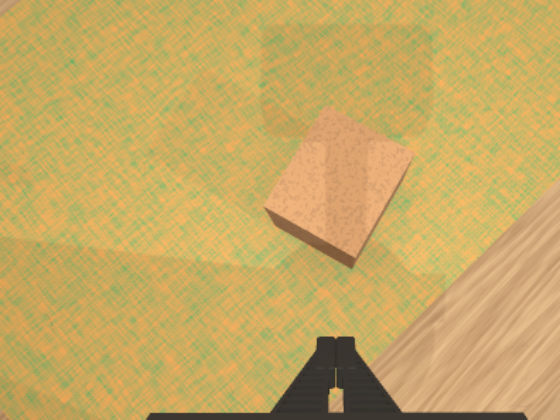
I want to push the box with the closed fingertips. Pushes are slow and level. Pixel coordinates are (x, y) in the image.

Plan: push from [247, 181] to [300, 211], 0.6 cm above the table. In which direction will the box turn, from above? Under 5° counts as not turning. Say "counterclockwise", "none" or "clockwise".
counterclockwise
